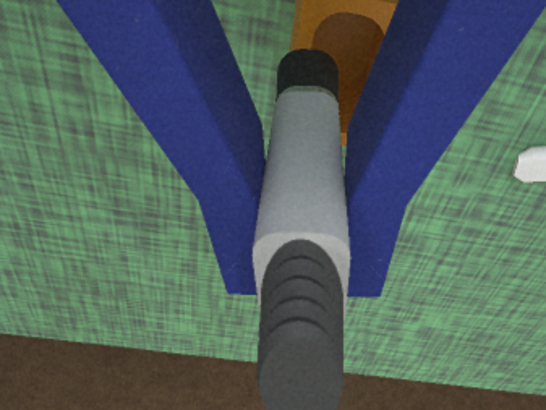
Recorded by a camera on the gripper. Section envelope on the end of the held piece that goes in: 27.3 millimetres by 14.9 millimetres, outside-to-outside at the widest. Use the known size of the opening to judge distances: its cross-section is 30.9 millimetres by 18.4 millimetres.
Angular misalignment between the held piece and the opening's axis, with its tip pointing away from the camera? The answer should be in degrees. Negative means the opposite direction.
-1
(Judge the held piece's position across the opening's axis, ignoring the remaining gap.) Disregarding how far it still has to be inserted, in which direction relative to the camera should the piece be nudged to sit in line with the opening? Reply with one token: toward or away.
away
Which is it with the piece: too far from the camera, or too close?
Too close to the camera, 1.0 mm.
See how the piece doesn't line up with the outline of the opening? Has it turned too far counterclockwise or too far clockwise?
counterclockwise
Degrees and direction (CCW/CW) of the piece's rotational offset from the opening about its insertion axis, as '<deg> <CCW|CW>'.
9 CCW
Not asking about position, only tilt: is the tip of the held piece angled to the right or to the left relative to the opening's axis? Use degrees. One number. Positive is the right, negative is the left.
+1
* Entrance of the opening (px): [342, 78]
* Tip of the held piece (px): [308, 102]
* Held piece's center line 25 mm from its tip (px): [306, 177]
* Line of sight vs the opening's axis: 35°
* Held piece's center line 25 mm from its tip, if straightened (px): [307, 176]
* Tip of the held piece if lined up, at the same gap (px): [342, 105]
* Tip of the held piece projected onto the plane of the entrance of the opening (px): [308, 74]
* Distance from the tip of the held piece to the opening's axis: 8.9 mm
